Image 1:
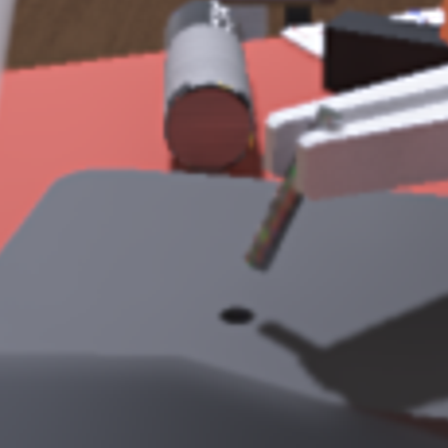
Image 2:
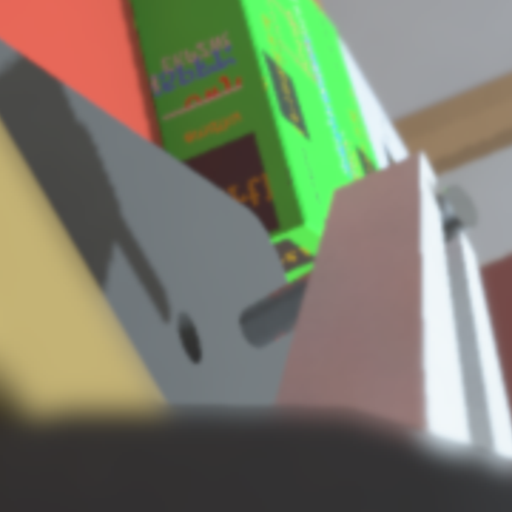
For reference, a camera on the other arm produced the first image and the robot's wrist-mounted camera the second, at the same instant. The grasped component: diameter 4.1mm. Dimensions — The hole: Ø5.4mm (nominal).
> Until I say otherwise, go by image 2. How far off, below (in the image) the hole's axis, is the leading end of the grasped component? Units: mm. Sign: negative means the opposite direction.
+1.5

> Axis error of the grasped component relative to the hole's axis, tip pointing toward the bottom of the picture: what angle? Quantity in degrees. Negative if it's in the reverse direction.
+6

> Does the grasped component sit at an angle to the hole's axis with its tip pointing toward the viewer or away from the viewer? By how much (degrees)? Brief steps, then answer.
If it were straight, the grasped component would be seen about 73° from end-on
It's seen about 51° from end-on
Its back end leans 73 - 51 = 22° toward the viewer, so its tip points away from the viewer
=> Away, 22 degrees

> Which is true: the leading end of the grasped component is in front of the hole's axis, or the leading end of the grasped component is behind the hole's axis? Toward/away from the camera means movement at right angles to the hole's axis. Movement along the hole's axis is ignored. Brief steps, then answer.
Image 2: tip at (254, 327), hole at (189, 337)
Image 1: tip at (256, 263), hole at (237, 316)
Let g be the gap along the axis, d the offset away from image 2's camera, and s the offset downward in image 2
s ≈ 1.5 mm
In image 2 it looks 6.1 mm out along the axis: 0.94 g + 0.33 d = 6.1
In image 1 it looks 2.8 mm across the axis (right is positive): -0.99 d - 0.11 s = 2.8
Solving: g = 7.5 mm, d = -3.0 mm
=> In front
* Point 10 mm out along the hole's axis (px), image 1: (238, 251)
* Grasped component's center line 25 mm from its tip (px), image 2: (451, 213)
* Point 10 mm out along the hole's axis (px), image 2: (281, 299)
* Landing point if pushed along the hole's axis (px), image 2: (184, 356)
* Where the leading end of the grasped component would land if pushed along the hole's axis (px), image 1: (255, 310)

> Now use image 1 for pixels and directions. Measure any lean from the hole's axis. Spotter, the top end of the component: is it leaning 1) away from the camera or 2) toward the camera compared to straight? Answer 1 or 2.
2
